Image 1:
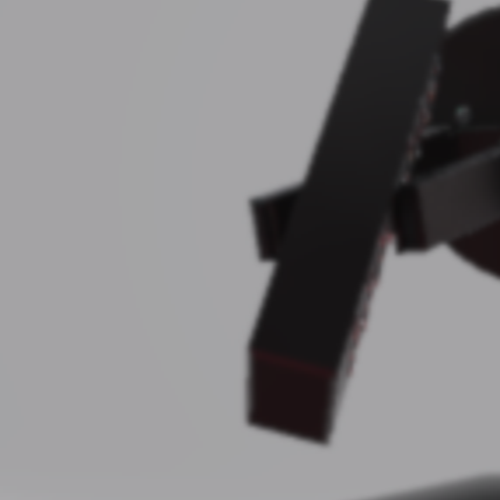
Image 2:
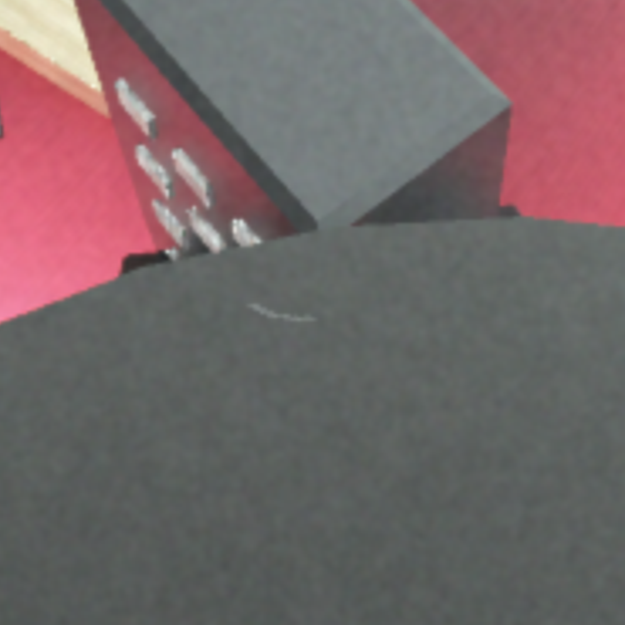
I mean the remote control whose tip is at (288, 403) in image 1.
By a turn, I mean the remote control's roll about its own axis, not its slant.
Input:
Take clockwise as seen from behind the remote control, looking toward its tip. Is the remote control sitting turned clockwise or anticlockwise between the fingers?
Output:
anticlockwise
